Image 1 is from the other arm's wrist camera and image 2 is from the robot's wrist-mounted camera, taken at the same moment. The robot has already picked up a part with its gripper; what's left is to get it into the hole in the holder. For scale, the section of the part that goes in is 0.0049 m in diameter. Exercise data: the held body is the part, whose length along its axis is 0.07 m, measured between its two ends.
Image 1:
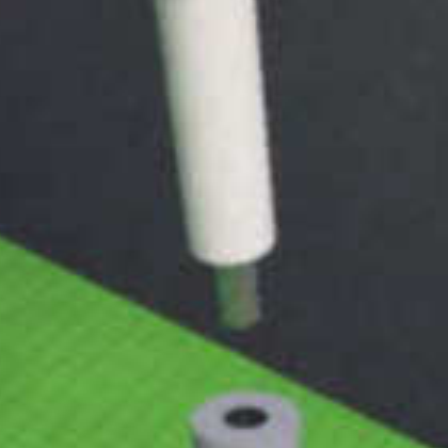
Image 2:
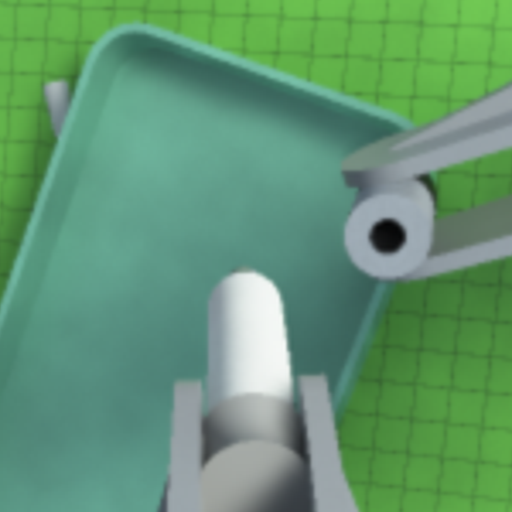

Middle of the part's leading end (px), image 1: [240, 317]
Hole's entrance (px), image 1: [245, 417]
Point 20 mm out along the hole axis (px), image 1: [239, 256]
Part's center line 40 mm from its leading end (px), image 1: [206, 13]
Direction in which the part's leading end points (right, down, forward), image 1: [0.10, 0.70, 0.71]
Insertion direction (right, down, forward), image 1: [0.04, 0.81, 0.58]
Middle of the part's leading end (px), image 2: [243, 281]
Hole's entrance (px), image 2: [387, 236]
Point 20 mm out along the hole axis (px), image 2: [378, 278]
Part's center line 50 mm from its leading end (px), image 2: [251, 417]
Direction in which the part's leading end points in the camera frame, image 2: [0.00, -0.45, 0.89]
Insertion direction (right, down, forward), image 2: [0.18, -0.44, 0.88]
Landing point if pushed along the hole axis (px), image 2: [245, 277]
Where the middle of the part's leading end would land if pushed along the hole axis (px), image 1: [241, 332]

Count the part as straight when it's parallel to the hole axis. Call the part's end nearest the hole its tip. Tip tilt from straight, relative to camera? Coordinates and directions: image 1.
10° away from the camera.

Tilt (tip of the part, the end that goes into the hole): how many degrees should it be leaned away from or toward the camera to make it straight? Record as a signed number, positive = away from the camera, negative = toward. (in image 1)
-10°

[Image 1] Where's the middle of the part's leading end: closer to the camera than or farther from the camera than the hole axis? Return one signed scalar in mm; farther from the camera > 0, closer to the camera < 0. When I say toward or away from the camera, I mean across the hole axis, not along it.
+23

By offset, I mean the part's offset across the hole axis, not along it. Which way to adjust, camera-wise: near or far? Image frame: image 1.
Near.

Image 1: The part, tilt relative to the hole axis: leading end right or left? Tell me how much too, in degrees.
Right, 4 degrees

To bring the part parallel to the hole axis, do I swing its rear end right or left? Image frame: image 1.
Right
